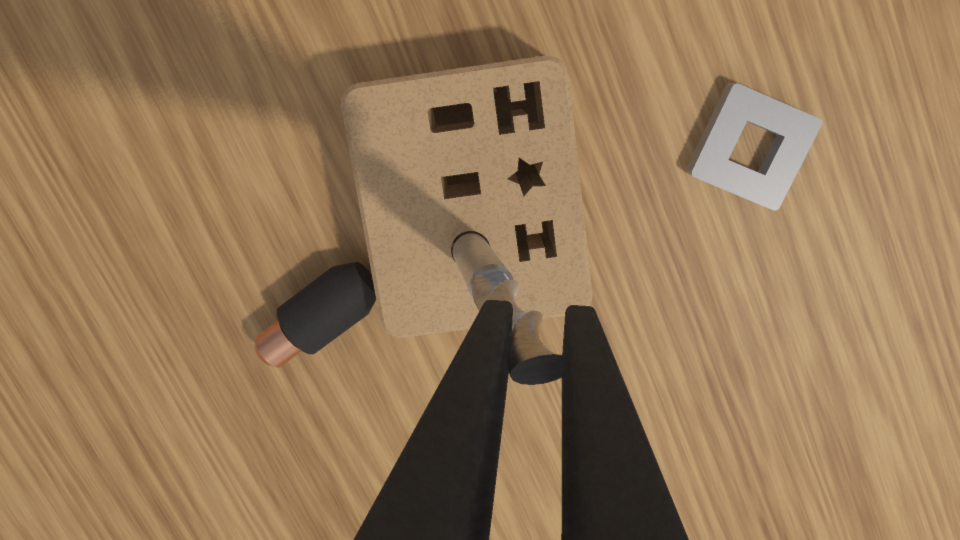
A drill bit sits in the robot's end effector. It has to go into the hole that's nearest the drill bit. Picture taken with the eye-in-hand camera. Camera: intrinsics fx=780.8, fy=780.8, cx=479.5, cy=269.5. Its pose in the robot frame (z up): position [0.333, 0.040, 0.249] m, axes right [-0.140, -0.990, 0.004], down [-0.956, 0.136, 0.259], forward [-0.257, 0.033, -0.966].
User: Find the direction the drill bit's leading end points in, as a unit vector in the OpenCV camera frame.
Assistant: [-0.12, -0.20, 0.97]

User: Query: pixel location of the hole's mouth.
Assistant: (470, 250)

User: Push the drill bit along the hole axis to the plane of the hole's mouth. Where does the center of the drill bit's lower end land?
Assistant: (470, 250)

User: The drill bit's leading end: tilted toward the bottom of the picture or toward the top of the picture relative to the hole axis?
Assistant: down

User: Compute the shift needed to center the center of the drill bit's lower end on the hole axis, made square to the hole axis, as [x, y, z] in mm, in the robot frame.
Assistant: [0.0, 0.0, 0.0]

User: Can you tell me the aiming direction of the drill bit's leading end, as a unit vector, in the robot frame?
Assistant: [-0.04, 0.12, -0.99]

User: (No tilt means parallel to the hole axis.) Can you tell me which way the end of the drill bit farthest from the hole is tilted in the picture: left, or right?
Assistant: Right

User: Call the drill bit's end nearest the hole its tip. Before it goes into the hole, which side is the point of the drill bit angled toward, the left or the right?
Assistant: It's angled toward the left.

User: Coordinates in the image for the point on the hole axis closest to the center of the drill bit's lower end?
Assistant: (470, 250)

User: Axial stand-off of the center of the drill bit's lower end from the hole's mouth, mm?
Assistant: Unclear from nearly end-on: roughly 0 to 18 mm. A side view would settle it.

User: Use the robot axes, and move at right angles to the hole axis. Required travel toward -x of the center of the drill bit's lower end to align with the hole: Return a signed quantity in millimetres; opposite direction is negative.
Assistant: 0.0

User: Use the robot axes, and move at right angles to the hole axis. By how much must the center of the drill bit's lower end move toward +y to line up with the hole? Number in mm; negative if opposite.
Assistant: 0.0

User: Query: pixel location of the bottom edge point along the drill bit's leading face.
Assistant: (470, 265)

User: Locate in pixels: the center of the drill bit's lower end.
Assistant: (470, 250)

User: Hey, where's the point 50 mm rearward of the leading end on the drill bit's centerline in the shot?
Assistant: (494, 289)

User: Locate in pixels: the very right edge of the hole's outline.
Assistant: (490, 250)

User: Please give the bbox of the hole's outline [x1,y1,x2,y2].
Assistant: [450, 230, 490, 269]

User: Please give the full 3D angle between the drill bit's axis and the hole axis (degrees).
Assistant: 7°

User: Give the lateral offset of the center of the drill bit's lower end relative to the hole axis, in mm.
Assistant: 0.1 mm
